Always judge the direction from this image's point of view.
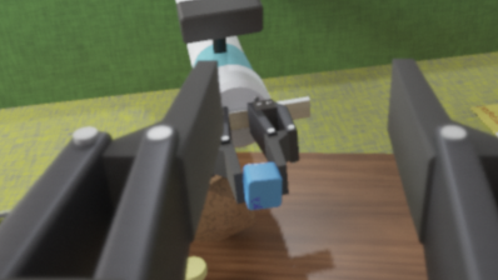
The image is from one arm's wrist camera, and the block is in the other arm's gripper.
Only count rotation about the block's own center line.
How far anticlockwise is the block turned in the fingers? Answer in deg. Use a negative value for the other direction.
-5.6
